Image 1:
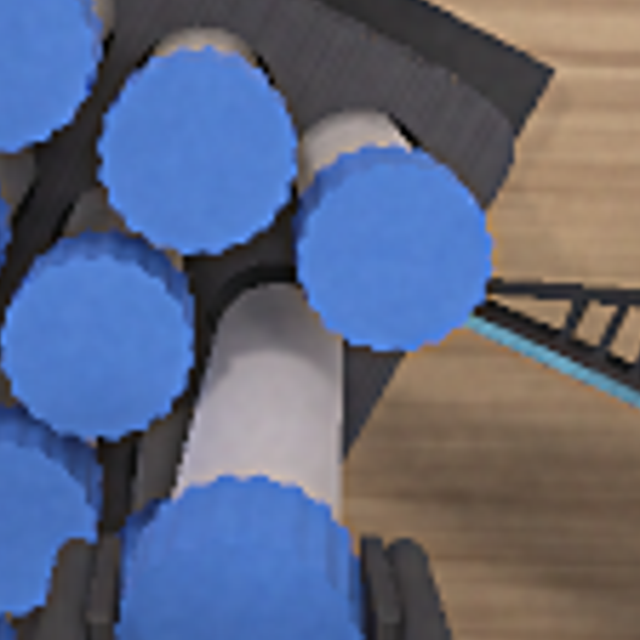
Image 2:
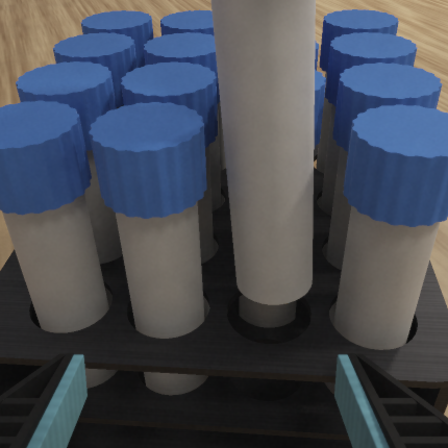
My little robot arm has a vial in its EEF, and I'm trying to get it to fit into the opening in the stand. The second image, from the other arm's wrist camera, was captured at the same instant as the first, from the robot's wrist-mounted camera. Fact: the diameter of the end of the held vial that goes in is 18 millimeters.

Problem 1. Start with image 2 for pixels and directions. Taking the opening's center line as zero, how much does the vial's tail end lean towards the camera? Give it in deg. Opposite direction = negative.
-2.9

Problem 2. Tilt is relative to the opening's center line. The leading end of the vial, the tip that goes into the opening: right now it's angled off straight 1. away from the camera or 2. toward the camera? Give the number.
2

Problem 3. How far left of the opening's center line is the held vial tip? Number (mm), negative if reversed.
-1

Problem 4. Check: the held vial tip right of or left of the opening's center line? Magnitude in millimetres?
right, 1 mm

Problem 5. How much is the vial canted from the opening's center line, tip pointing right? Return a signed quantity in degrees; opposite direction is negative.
4.0

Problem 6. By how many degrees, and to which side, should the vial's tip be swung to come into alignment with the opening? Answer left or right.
4.0 degrees, left

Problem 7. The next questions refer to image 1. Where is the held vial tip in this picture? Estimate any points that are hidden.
(279, 342)

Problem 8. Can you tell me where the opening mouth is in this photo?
(275, 331)

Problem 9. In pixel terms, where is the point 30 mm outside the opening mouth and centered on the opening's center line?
(283, 392)

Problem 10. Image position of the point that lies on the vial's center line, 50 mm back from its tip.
(260, 477)

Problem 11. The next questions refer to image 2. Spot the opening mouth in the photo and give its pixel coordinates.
(268, 311)

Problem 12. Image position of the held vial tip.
(274, 282)

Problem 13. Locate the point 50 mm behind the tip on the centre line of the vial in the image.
(266, 76)

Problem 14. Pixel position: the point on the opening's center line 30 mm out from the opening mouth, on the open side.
(273, 213)

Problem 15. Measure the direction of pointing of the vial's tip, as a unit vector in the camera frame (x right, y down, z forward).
[0.09, 0.83, 0.55]

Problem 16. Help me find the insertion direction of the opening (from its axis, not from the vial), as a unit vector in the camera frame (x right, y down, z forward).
[0.03, 0.80, 0.60]

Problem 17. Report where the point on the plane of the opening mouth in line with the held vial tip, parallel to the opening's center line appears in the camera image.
(272, 310)

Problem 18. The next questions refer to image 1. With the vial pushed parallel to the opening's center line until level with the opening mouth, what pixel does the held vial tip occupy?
(276, 324)

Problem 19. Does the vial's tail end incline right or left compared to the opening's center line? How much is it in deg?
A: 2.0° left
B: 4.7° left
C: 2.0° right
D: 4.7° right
B
